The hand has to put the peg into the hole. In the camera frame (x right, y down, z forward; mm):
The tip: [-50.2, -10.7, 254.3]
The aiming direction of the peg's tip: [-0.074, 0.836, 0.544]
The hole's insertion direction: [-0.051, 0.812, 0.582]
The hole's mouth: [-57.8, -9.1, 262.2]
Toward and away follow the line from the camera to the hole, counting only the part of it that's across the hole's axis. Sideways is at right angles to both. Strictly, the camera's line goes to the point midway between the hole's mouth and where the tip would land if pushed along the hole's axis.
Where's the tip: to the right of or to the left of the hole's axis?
Right
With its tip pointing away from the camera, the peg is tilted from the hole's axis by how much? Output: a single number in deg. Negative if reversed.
-2
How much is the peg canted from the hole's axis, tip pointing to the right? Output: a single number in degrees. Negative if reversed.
-2
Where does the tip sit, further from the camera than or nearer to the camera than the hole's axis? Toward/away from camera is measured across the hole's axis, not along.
Nearer
